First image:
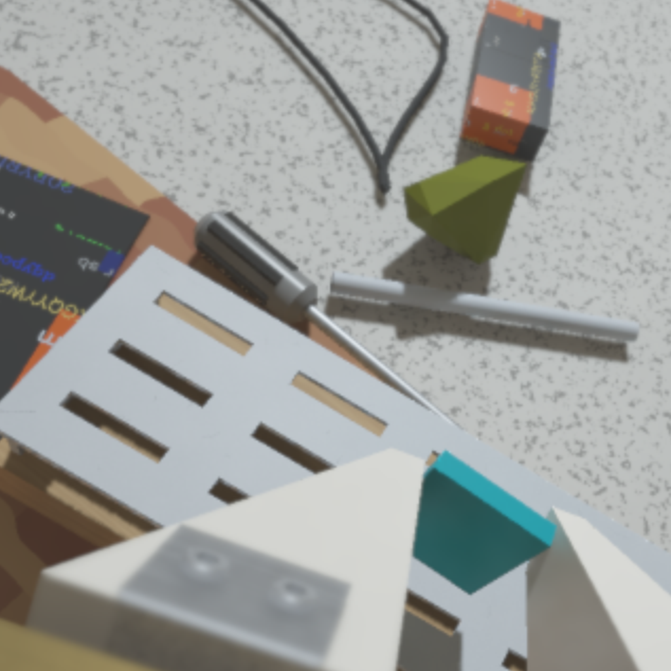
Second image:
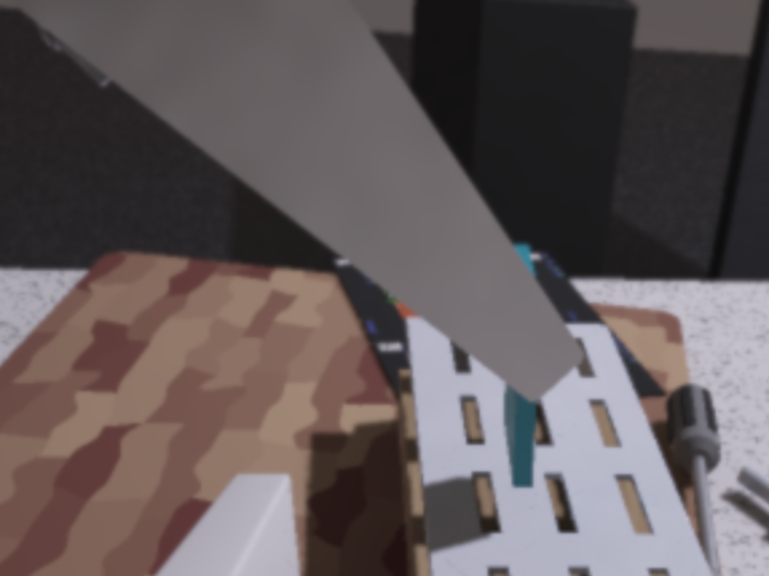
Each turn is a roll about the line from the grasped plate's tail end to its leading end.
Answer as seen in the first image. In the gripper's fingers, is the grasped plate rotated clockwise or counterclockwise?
Clockwise
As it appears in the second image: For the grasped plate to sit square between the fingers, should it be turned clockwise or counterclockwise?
Counterclockwise
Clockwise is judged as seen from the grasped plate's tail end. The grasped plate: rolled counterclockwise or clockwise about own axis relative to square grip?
Clockwise
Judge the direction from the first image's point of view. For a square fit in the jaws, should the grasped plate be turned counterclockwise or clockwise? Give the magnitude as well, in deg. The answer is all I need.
Counterclockwise, 12 deg
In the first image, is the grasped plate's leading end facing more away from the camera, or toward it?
Away
